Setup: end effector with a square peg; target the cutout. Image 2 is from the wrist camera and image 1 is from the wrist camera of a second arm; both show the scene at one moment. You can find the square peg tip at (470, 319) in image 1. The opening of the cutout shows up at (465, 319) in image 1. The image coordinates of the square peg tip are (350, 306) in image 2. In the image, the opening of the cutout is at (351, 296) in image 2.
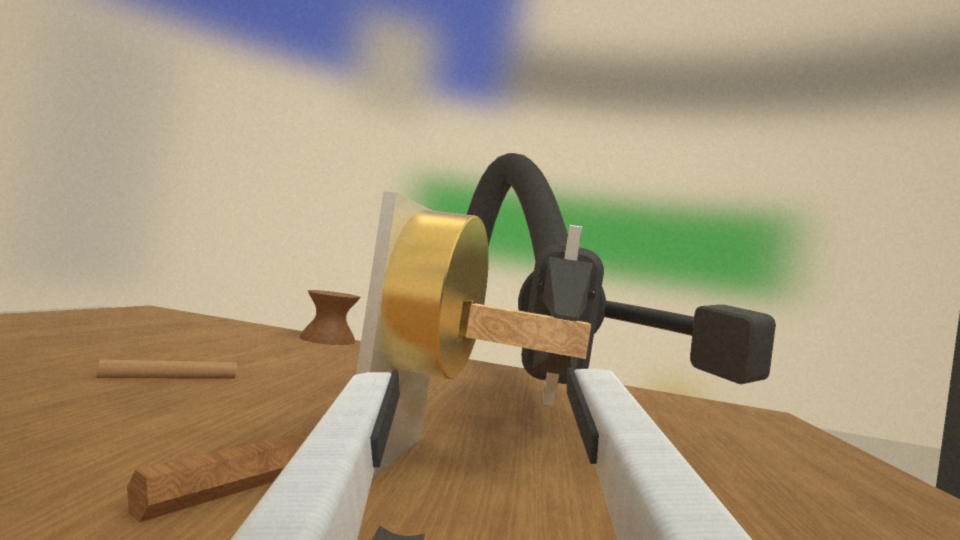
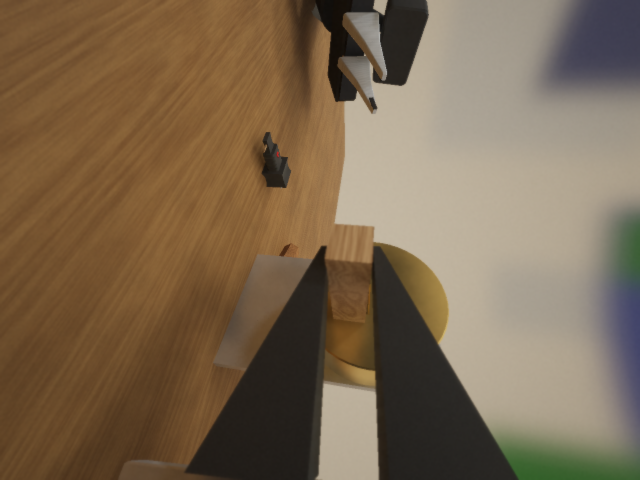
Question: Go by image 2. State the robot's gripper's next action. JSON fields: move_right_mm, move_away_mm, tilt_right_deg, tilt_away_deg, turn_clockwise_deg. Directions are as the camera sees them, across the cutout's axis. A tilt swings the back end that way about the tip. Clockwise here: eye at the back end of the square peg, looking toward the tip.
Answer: {"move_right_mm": 0.5, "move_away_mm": 6.8, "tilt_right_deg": 1, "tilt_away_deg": 6, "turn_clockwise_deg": -1}
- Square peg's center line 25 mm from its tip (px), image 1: (517, 328)
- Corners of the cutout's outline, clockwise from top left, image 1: (463, 301), (473, 301), (467, 336), (457, 340)
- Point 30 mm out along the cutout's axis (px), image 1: (522, 329)
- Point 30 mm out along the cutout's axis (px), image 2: (353, 265)
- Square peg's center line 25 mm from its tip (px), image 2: (350, 285)
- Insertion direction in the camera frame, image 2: [0.06, 0.67, 0.74]
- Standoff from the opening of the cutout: 1.1 mm
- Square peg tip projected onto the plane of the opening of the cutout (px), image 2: (350, 307)
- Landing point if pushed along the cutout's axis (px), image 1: (469, 319)
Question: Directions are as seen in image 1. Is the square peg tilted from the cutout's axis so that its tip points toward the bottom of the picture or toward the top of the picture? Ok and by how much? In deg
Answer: 0 degrees
